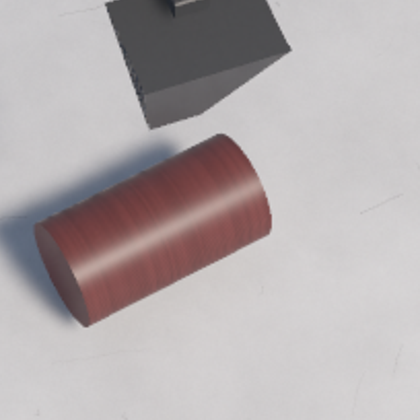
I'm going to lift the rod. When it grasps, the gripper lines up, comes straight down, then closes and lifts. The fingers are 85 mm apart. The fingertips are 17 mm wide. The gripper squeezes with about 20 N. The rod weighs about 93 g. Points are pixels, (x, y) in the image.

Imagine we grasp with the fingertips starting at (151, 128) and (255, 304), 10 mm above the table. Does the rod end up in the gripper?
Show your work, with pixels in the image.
Way in: clear.
The fingers overlap it by 31 mm from their tips.
Width at the pads: 42 mm
Once gripped, the pads press on it about 5° from head-on.
Weight: about 93 g
Center of mass: (152, 229), 23 mm horizontally from the middle of where it's gripped
The pads can hold that.
Answer: Yes
